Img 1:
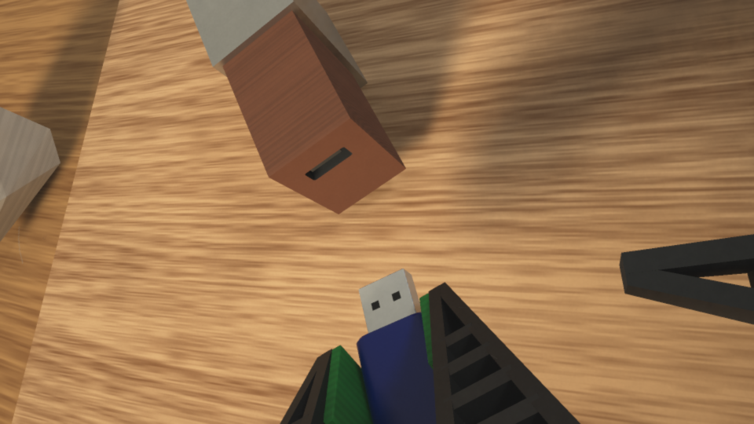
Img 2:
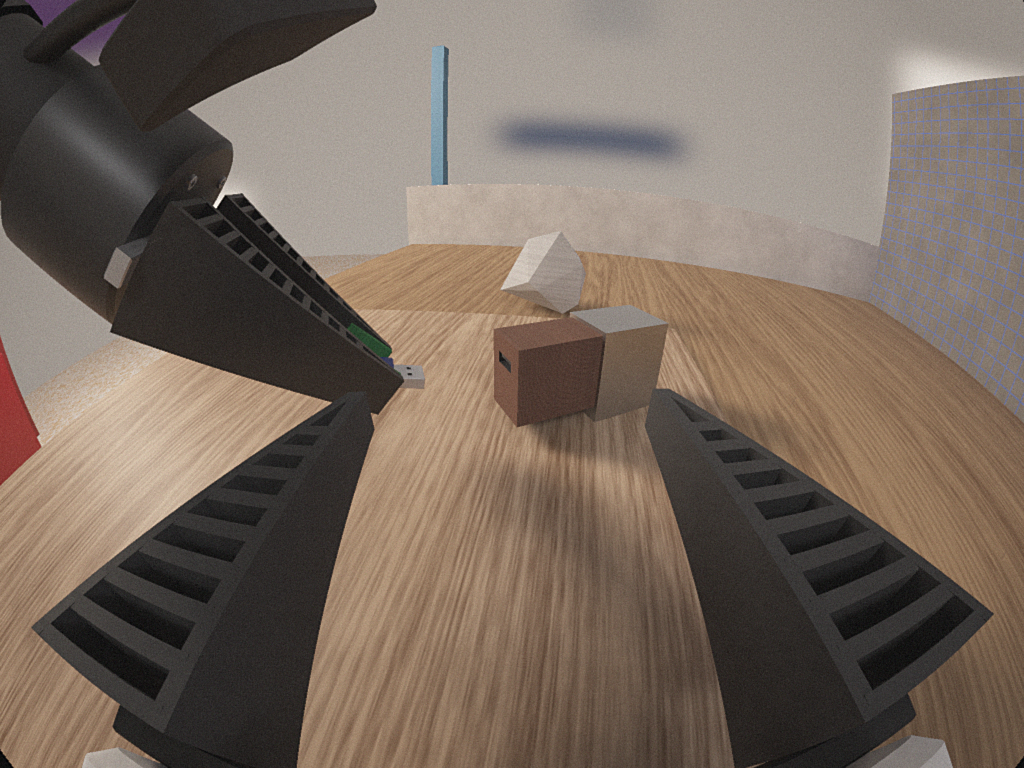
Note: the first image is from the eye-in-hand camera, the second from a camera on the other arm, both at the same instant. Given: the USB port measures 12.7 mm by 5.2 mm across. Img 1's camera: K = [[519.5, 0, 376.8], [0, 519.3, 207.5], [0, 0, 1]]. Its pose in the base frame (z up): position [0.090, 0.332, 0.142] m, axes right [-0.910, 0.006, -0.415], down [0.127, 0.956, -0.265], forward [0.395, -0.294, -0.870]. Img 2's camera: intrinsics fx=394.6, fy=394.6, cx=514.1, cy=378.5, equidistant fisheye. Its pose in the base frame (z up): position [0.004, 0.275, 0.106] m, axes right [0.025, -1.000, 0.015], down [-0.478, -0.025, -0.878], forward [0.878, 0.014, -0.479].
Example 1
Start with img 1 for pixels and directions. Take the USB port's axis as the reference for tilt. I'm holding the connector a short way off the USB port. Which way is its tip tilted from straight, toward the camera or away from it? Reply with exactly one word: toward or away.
away
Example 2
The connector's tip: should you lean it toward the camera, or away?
toward
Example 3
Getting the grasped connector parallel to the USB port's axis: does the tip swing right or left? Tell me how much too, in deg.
10.2 degrees left
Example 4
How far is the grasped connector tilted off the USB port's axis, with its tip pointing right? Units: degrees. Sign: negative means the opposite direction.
10.2
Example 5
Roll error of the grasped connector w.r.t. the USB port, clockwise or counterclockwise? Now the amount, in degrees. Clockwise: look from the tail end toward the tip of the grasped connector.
0.5 degrees clockwise
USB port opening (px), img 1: [328, 164]
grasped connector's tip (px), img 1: [384, 281]
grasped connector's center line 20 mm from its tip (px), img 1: [406, 365]
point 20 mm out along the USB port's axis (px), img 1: [359, 227]
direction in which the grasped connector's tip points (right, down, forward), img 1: [-0.22, -0.79, 0.57]
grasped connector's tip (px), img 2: [423, 377]
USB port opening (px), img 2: [504, 361]
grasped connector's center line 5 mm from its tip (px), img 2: [410, 376]
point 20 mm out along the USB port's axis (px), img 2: [459, 370]
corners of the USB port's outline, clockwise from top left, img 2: [498, 350], [511, 362], [510, 373], [498, 361]
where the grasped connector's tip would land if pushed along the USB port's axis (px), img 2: [504, 361]
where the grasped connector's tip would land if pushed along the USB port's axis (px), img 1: [327, 164]
